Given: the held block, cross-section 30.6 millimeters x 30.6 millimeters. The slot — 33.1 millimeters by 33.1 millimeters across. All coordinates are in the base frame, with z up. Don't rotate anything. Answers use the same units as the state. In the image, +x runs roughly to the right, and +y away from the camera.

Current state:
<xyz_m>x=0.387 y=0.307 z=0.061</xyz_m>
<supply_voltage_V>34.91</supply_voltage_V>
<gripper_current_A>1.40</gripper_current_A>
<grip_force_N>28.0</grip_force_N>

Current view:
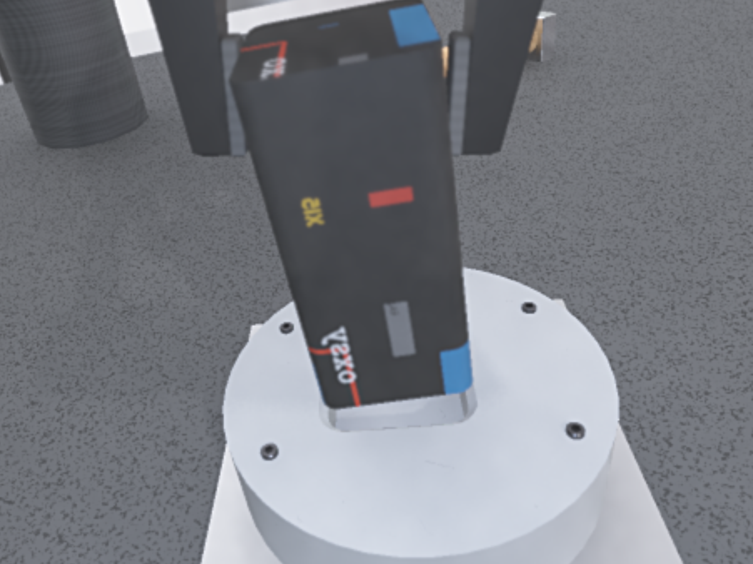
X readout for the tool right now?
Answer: 0.387
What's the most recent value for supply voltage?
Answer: 34.91 V
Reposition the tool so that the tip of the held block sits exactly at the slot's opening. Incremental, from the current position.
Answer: x=-0.001 y=0.013 z=-0.019
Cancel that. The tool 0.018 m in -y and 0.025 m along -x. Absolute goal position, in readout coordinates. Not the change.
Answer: x=0.362 y=0.289 z=0.061
